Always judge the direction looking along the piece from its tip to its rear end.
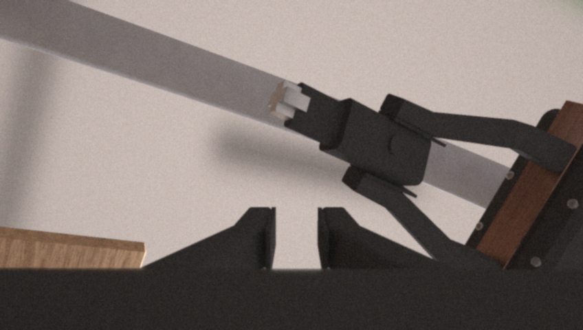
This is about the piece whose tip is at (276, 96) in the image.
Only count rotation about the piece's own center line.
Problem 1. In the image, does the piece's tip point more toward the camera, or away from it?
toward
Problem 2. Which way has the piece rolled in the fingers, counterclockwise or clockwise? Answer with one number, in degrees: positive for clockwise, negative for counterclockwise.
-23
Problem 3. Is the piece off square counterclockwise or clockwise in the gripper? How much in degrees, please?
23 deg counterclockwise
